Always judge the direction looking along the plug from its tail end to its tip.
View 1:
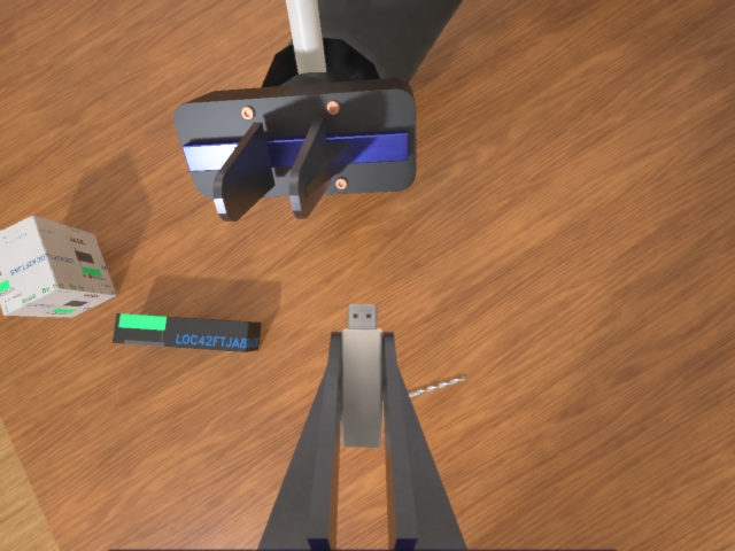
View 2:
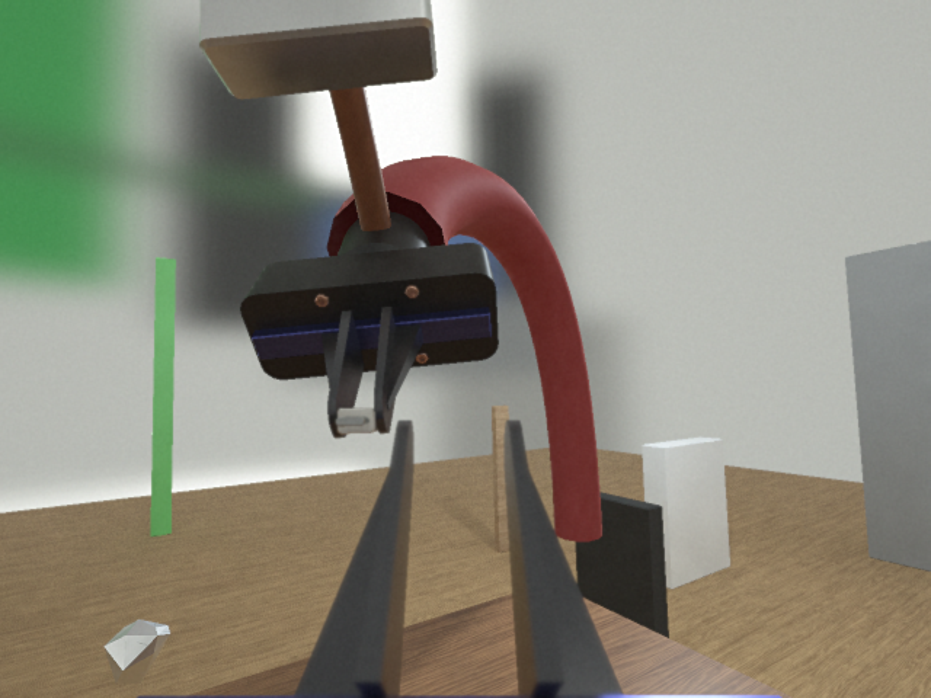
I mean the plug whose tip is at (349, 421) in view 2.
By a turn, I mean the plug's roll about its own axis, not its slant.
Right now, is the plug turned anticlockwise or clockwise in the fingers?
anticlockwise
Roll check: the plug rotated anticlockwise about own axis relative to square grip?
yes
